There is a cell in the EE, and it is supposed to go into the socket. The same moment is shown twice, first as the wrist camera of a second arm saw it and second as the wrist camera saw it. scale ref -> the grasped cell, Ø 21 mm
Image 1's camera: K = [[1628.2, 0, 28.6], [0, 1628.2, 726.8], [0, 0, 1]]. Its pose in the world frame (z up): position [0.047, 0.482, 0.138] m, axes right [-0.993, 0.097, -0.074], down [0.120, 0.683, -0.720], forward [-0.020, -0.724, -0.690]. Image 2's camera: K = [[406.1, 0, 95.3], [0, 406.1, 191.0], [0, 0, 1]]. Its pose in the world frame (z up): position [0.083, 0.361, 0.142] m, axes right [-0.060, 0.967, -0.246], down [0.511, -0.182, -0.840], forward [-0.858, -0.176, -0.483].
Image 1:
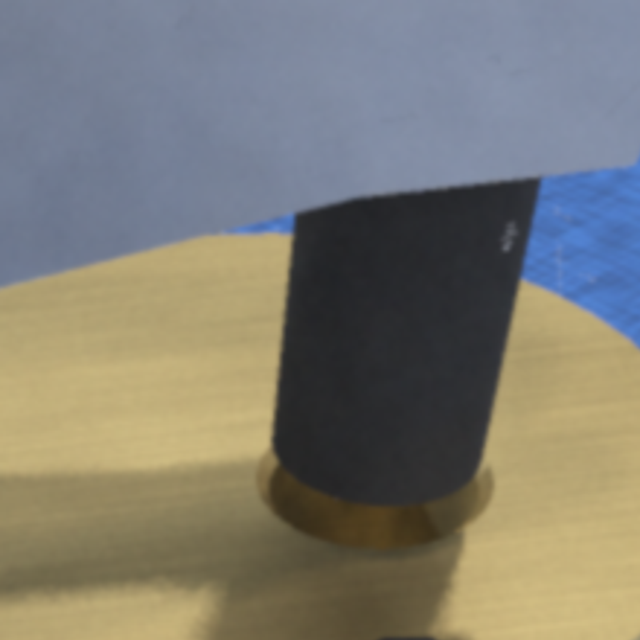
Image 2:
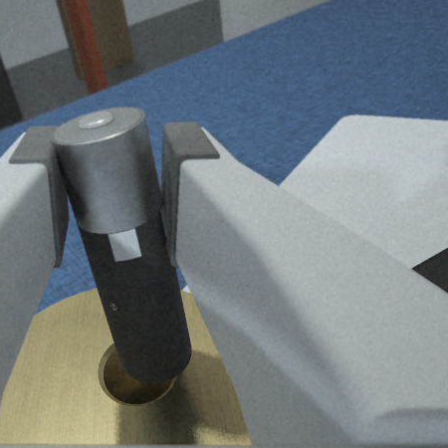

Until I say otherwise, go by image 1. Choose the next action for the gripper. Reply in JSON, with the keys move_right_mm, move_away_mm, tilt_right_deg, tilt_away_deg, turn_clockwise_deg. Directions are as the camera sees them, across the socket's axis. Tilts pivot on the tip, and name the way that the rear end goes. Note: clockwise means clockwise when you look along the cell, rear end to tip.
{"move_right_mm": 0.1, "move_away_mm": 7.1, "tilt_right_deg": -3, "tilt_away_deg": -1, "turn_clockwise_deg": 0}
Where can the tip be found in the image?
(375,447)
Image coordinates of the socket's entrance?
(373,477)
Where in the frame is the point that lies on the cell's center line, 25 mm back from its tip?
(412,213)
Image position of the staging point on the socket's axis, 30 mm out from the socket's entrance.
(396,215)
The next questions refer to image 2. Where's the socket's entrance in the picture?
(137,366)
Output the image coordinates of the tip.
(155,352)
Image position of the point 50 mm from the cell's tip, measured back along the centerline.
(117,203)
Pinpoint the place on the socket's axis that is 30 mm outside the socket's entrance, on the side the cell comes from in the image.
(115,296)
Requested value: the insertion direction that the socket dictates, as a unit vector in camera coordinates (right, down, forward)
[0.25, 0.84, 0.48]
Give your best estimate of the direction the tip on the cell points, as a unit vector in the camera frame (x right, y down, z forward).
[0.24, 0.87, 0.43]
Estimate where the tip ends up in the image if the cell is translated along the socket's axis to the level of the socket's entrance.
(160,370)
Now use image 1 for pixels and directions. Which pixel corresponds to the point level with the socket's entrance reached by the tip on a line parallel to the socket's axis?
(369,517)
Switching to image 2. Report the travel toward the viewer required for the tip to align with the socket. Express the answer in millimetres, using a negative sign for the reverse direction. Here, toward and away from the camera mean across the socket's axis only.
-3.5
